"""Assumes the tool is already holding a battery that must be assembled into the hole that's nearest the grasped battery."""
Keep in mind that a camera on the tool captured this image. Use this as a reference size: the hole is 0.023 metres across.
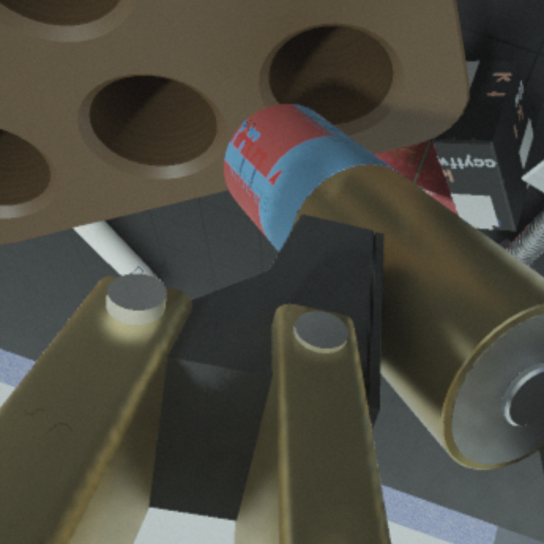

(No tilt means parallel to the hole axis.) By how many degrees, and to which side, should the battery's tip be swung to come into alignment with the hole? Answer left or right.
21 degrees, right
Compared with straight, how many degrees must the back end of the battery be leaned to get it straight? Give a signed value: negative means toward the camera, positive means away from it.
+23°
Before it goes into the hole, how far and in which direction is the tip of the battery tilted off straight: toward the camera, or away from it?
23° away from the camera
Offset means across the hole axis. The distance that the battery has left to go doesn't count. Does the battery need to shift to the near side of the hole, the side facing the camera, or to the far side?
near
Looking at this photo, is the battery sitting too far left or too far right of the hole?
It's sitting too far left.
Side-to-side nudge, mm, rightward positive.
10 mm
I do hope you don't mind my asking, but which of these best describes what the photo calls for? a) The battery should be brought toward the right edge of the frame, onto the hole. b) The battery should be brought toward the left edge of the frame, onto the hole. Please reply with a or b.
a
